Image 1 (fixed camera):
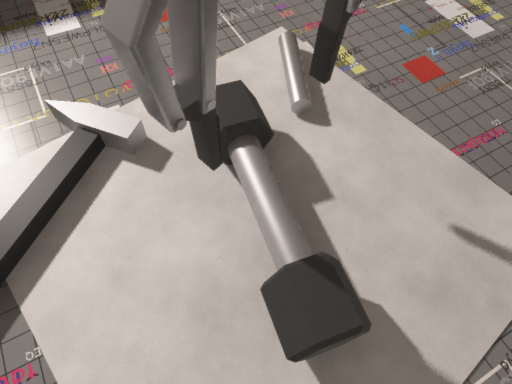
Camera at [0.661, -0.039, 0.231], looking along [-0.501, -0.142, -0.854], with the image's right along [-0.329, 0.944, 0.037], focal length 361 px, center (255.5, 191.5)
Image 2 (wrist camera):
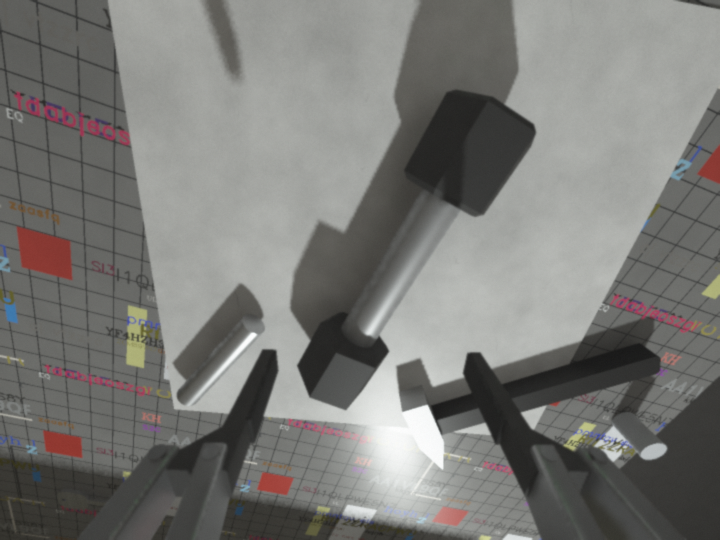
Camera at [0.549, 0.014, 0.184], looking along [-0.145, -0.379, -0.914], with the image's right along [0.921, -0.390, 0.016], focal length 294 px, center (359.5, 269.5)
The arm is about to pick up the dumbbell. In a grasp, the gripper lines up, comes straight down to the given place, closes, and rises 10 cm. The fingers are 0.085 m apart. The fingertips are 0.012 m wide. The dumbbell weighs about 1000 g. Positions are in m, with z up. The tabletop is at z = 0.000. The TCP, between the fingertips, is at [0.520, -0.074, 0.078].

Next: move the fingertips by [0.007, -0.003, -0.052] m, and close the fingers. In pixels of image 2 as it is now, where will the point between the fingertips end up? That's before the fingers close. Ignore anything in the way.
[380, 302]

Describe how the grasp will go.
It slips out of the fingers as they lift.
